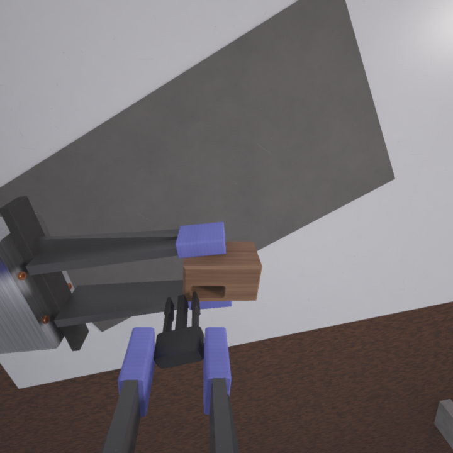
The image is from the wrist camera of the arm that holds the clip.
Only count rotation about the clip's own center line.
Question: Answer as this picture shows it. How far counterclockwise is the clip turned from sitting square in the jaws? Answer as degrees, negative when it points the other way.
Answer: 18

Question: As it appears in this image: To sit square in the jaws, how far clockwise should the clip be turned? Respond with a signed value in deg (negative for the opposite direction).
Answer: 18
